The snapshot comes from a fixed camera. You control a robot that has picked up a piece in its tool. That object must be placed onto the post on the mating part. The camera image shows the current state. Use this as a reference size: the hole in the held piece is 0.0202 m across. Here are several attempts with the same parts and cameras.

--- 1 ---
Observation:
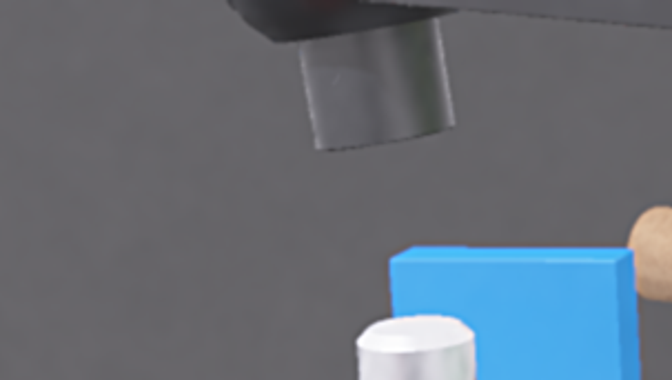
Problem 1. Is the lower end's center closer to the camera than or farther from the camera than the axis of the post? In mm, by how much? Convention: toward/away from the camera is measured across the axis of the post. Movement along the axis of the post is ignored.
Farther, 10.6 mm
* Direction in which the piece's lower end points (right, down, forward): [0.17, 0.96, 0.23]
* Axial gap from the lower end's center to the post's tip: 30.5 mm

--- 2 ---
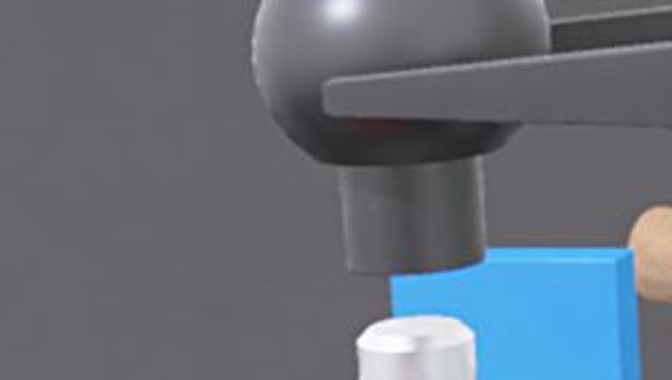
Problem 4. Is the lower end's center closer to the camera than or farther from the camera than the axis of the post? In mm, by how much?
Farther, 2.3 mm
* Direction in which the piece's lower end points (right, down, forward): [0.07, 0.96, 0.28]
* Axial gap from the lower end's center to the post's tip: 10.3 mm

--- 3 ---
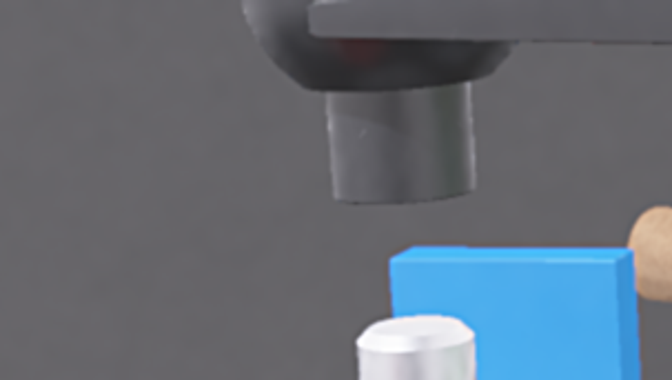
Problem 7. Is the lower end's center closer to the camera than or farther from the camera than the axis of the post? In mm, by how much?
0.0 mm
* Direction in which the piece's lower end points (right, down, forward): [0.07, 0.96, 0.28]
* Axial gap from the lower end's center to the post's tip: 22.7 mm

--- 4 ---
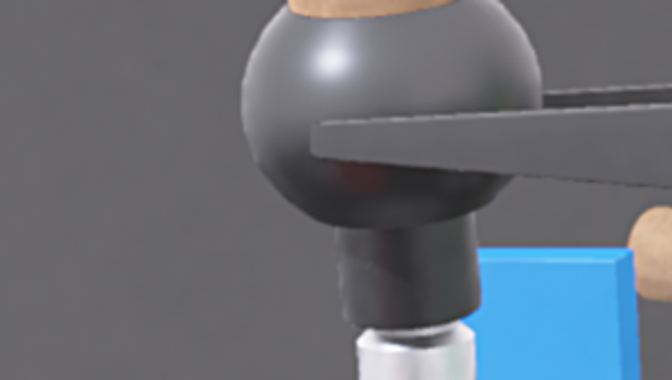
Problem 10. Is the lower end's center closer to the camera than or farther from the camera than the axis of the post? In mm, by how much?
Farther, 0.2 mm
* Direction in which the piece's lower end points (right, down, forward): [0.10, 0.92, 0.38]
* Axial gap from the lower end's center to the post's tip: 2.9 mm

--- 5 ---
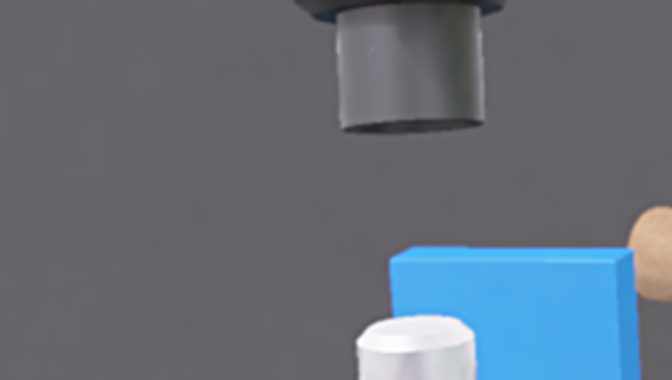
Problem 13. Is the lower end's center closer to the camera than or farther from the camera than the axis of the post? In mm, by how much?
Closer, 0.3 mm
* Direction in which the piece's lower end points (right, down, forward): [0.05, 1.00, 0.07]
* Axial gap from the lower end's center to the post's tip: 33.3 mm

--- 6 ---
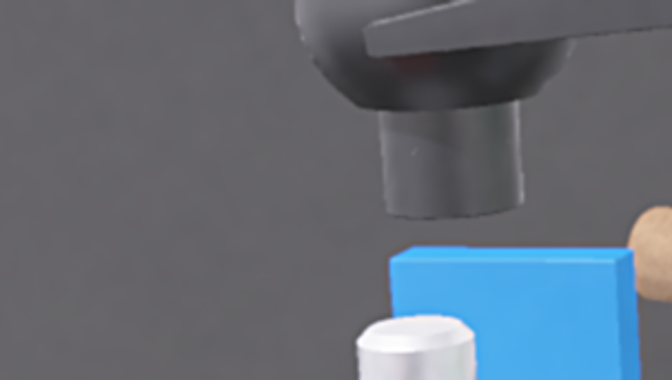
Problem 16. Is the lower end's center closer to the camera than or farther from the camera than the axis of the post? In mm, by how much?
Farther, 15.1 mm
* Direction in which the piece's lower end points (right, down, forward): [0.07, 0.95, 0.29]
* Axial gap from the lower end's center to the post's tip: 17.3 mm
